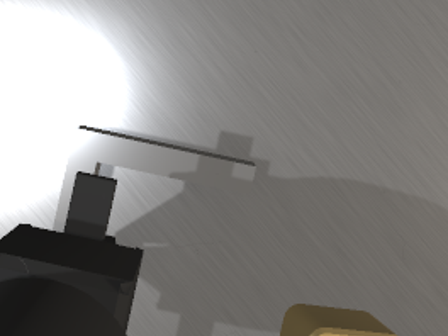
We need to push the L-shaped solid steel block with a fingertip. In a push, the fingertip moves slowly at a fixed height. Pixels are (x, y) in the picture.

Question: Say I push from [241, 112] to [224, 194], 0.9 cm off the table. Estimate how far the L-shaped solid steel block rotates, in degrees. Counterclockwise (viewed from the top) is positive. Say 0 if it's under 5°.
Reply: -21
